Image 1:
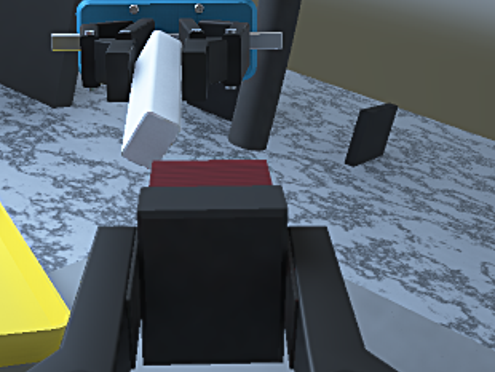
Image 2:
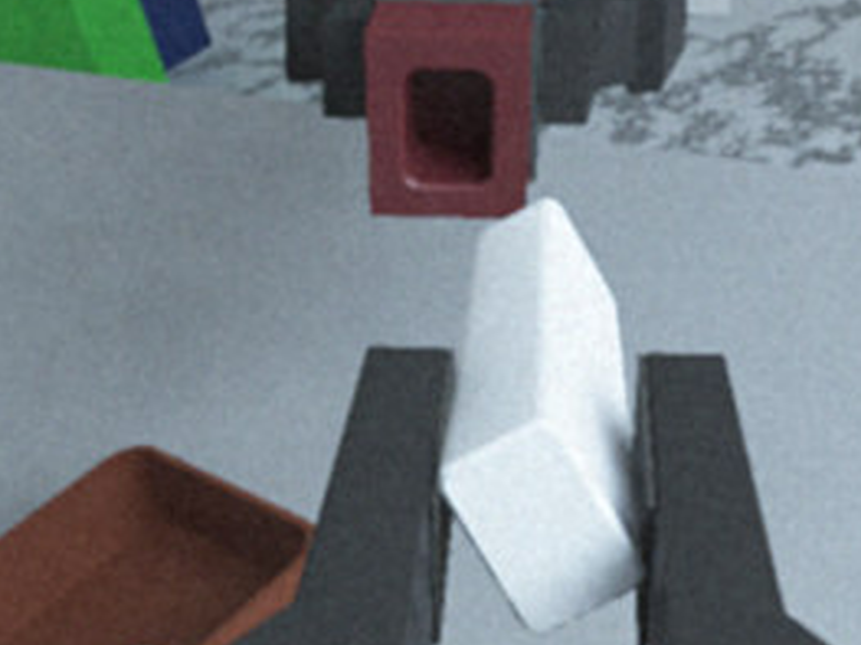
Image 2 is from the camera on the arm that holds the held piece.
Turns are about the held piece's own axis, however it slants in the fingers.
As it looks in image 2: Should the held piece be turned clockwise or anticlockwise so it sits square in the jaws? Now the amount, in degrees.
clockwise, 30°
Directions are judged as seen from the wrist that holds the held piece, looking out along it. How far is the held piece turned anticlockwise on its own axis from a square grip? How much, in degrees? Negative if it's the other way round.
30
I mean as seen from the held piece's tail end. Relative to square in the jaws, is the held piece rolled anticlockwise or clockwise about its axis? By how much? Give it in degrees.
anticlockwise, 30°
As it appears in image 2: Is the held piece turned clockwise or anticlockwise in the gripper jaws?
anticlockwise
